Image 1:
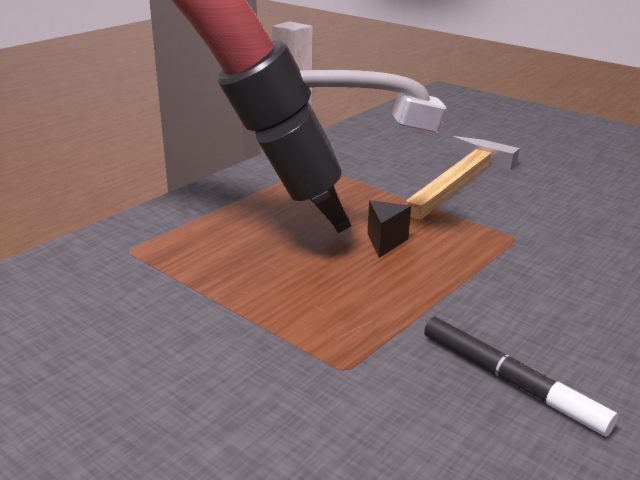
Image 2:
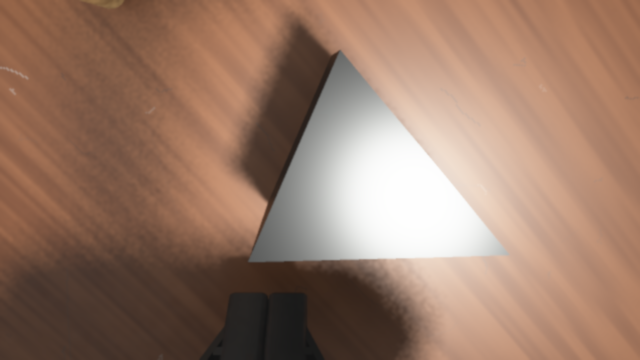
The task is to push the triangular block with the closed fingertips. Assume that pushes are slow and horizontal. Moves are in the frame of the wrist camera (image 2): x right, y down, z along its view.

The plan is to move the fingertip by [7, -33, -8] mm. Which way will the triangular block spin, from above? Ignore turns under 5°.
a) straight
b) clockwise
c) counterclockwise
b
